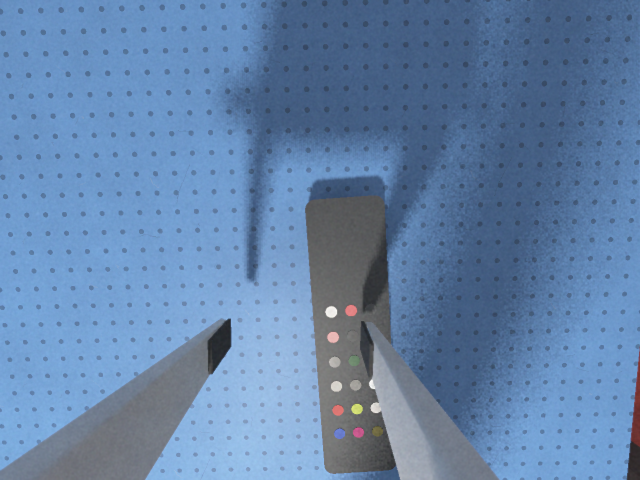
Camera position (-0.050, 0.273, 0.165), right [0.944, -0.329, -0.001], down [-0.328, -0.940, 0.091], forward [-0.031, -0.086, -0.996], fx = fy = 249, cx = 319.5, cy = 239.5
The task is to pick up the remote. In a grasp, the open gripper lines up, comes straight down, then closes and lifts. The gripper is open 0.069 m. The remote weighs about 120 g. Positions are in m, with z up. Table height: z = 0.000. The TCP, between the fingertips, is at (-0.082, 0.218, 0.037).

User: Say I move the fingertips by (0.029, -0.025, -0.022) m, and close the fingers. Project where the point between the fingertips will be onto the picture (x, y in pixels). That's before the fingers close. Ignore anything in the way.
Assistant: (355, 339)

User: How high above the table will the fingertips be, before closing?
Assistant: 0.015 m

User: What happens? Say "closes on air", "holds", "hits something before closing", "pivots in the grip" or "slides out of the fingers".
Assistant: holds

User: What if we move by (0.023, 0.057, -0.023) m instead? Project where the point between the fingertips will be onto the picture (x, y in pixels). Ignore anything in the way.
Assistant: (303, 219)

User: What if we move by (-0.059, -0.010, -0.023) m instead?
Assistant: (217, 361)
